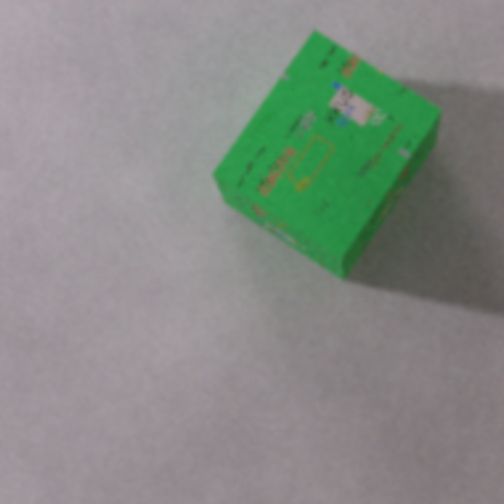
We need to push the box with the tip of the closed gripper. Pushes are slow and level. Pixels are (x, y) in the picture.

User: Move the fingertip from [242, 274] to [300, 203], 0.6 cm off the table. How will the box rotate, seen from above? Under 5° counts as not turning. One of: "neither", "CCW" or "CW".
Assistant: neither
